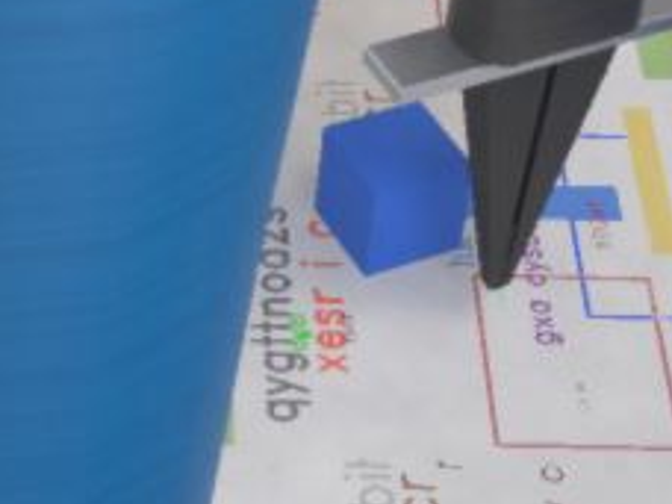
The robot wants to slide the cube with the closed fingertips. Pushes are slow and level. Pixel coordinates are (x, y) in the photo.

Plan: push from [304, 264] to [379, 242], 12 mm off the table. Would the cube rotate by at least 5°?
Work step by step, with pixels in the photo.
In the photo, it goes mostly right.
The center of mass is at [392, 188]. Projected to the push's height, it's at [390, 201].
The push's line passes below the center of mass.
Pushing right, below the center of mass, turns it counterclockwise.
Answer: Yes
